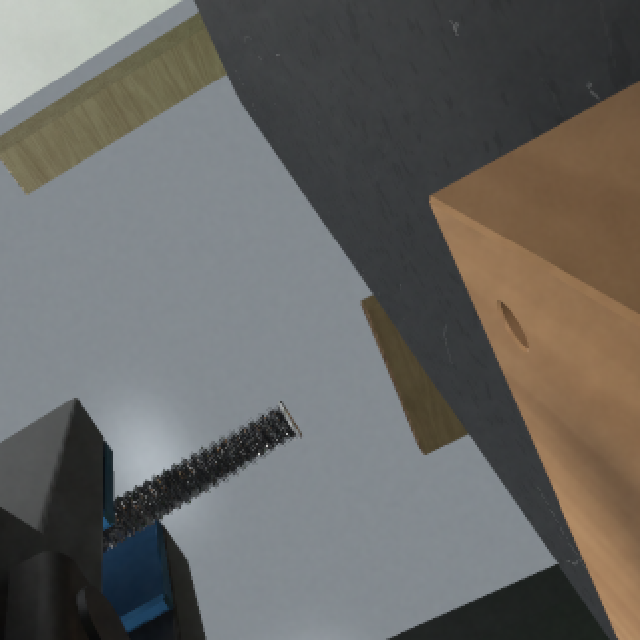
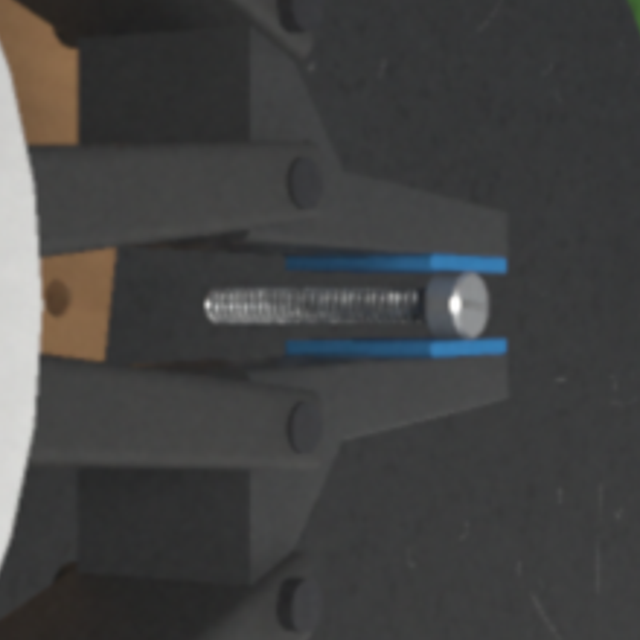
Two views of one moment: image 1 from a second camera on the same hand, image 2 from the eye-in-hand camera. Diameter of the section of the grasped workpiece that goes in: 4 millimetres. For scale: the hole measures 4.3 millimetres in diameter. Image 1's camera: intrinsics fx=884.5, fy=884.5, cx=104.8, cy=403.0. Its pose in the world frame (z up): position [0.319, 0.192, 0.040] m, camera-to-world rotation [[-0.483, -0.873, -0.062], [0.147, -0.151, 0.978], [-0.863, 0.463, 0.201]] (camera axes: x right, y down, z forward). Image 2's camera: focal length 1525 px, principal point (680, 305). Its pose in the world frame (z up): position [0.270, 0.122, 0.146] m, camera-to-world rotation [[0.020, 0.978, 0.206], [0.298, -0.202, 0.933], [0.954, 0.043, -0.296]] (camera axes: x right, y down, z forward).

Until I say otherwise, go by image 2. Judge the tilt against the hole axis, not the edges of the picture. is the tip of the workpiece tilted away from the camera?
yes
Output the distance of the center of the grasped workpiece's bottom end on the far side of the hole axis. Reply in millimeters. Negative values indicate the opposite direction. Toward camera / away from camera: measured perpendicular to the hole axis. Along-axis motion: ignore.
3
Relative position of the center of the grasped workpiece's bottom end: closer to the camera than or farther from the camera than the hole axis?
farther
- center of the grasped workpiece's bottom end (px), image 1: (292, 418)
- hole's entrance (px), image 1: (512, 326)
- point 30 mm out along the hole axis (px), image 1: (184, 491)
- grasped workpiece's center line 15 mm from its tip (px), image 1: (148, 502)
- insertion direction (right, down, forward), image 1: [0.86, -0.46, -0.20]
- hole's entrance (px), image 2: (58, 297)
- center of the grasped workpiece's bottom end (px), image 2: (215, 305)
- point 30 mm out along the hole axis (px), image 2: (282, 308)
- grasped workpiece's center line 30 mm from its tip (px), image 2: (444, 305)
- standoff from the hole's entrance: 19 mm
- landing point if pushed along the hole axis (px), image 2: (78, 298)
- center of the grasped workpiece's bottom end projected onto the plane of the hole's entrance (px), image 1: (495, 315)
